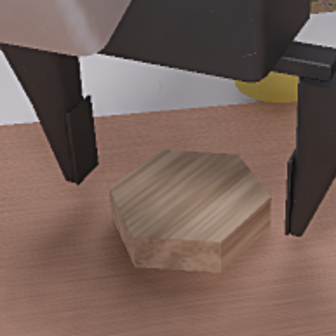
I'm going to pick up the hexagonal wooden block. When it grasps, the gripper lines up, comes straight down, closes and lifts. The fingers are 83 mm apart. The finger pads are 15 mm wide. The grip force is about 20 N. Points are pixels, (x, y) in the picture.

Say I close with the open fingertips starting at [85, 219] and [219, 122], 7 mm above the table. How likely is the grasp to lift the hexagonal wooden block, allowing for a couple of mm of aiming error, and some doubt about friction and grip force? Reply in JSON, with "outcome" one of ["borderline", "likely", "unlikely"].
{"outcome": "borderline"}
